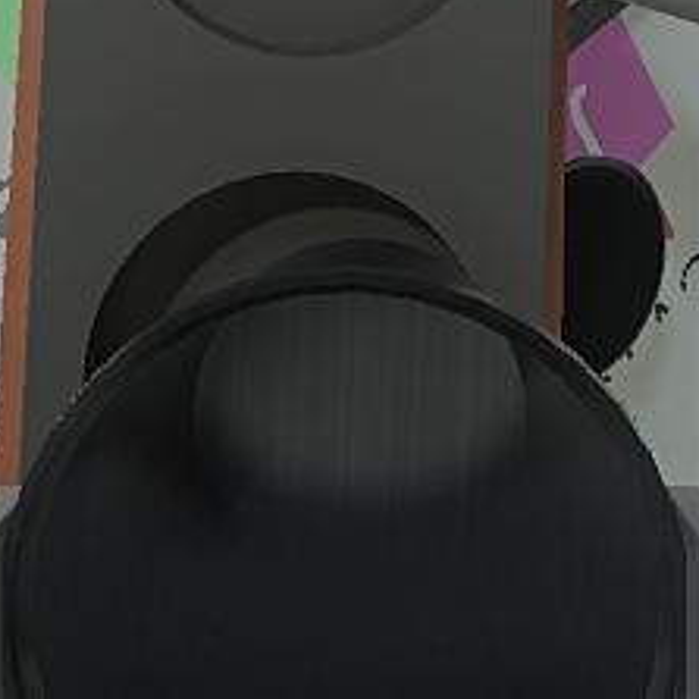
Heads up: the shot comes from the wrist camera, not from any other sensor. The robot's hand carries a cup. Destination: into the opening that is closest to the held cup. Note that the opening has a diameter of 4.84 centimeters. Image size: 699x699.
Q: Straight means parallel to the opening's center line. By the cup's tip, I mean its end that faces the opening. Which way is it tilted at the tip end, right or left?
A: right
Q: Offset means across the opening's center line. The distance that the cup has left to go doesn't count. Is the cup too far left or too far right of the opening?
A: right
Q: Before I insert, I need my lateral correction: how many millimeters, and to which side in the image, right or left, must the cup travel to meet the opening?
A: 8 mm, left
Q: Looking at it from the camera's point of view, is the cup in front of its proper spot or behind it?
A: behind
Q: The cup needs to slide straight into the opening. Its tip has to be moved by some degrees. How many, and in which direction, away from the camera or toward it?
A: 3 degrees, away from the camera.
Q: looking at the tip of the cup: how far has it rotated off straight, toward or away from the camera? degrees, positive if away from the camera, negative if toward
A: -3°
